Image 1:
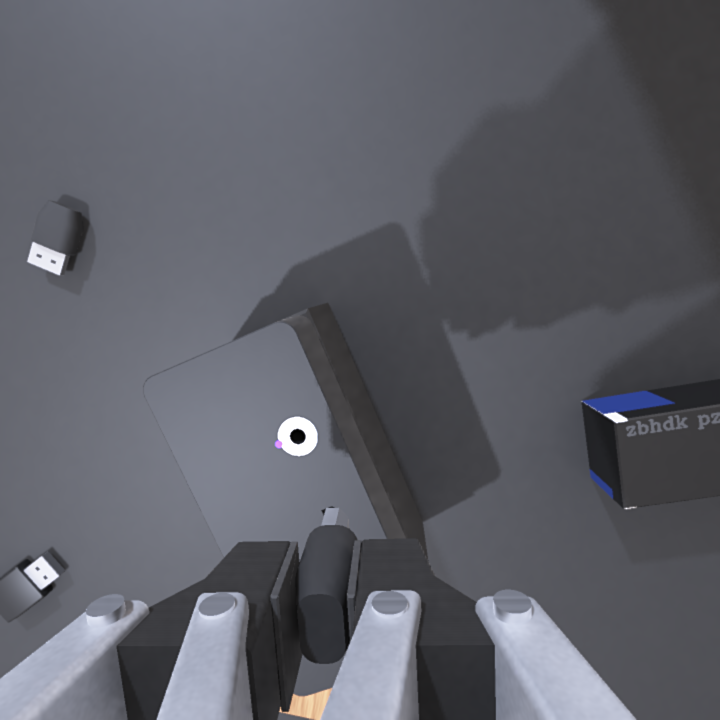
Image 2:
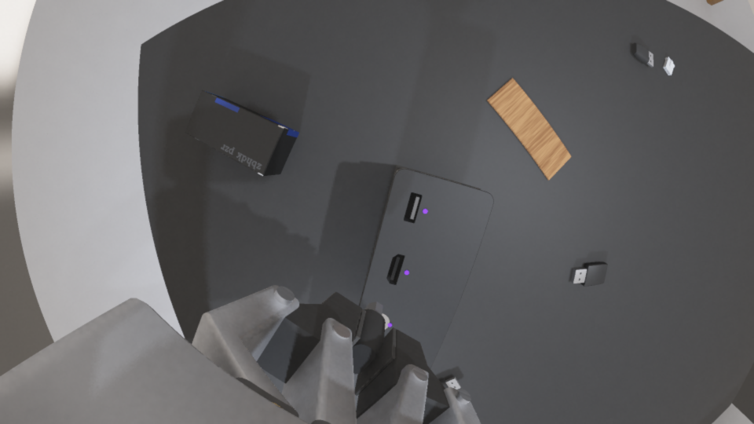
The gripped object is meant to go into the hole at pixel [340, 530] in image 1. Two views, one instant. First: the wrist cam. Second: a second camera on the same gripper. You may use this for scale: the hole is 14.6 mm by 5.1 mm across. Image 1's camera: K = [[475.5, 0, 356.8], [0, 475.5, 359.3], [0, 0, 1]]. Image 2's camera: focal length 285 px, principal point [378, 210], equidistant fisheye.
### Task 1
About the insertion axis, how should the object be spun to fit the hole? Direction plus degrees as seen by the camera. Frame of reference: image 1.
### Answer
CCW 20°
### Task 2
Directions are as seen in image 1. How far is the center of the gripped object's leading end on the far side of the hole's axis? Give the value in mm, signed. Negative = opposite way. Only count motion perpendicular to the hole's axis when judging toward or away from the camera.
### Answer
-13
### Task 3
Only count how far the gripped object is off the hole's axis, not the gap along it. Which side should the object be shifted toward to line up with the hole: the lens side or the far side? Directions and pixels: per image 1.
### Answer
the far side
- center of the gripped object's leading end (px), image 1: [339, 538]
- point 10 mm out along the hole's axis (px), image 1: [336, 551]
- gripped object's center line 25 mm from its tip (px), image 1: [322, 623]
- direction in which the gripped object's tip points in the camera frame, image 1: [0.07, -0.16, 0.99]
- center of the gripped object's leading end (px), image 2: [367, 315]
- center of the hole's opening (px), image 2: [395, 269]
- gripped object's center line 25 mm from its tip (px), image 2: [358, 356]
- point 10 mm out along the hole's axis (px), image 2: [394, 278]
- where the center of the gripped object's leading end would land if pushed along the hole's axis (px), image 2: [373, 286]
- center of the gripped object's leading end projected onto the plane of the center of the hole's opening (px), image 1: [349, 486]
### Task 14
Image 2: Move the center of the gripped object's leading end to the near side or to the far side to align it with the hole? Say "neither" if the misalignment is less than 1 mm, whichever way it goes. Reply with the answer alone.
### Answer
near side
